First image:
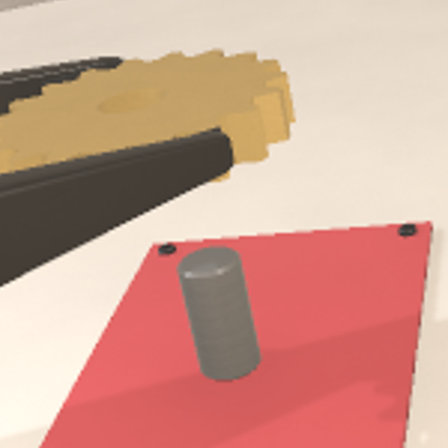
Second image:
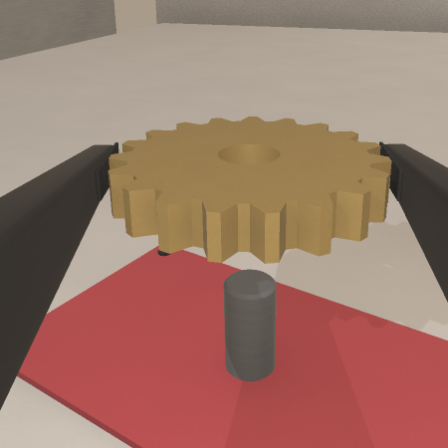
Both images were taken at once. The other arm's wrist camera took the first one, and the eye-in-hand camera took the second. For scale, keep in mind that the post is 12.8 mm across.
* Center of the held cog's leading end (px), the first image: [142, 146]
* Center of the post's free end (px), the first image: [207, 259]
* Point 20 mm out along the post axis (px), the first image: [187, 166]
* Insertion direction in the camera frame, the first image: [0.15, 0.87, 0.46]
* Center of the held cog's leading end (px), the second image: [249, 194]
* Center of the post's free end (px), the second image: [250, 281]
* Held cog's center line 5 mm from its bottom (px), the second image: [249, 172]
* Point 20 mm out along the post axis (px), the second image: [249, 206]
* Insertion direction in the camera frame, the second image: [0.01, 0.95, 0.32]
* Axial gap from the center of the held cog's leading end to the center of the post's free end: 26.5 mm
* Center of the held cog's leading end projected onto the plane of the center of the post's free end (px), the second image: [249, 300]
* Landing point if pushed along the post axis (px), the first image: [170, 271]
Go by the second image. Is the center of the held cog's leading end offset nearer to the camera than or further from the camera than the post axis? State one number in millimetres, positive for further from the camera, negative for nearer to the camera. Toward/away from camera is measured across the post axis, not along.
-7.8
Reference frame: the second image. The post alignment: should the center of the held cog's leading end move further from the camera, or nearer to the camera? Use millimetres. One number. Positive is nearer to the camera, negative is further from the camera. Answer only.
-7.8
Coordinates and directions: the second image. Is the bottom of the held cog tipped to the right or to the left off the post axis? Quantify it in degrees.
0°
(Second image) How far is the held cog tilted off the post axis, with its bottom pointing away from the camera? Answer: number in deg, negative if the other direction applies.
0
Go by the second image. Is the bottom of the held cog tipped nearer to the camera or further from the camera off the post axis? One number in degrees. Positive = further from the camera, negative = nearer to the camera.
0
